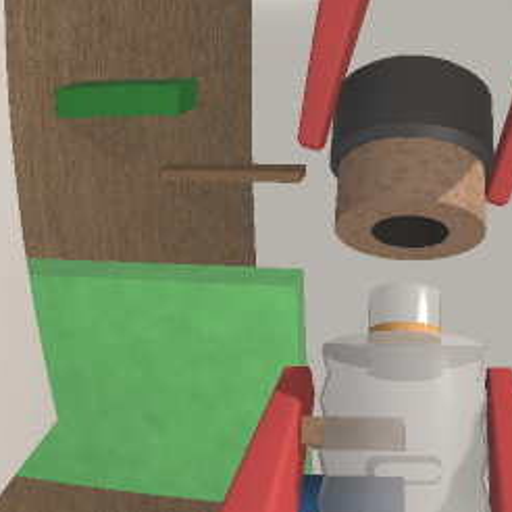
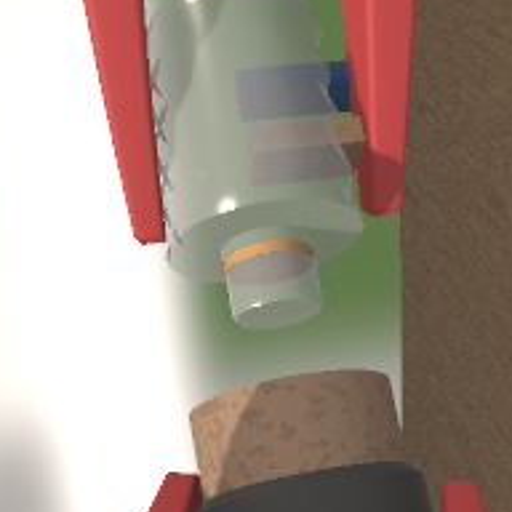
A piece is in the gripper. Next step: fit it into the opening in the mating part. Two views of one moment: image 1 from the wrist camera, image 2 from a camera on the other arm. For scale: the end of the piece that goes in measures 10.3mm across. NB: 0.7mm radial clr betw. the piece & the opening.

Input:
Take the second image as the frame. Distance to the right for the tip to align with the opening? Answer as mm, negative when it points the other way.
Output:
-1

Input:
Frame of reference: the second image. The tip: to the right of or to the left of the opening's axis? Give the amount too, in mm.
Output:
right, 1 mm

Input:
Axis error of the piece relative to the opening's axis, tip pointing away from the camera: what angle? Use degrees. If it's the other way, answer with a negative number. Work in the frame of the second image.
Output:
0
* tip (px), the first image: [405, 293]
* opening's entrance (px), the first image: [410, 232]
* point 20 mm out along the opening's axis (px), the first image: [407, 364]
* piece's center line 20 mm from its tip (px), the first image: [403, 433]
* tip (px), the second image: [278, 314]
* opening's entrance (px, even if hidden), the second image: [290, 400]
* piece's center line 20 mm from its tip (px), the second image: [250, 159]
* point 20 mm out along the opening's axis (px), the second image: [259, 234]
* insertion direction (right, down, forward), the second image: [0.21, 0.95, -0.24]
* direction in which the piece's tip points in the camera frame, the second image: [0.22, 0.94, -0.25]
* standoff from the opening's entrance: 10 mm
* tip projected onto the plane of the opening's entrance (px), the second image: [294, 398]
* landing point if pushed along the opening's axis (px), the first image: [406, 231]
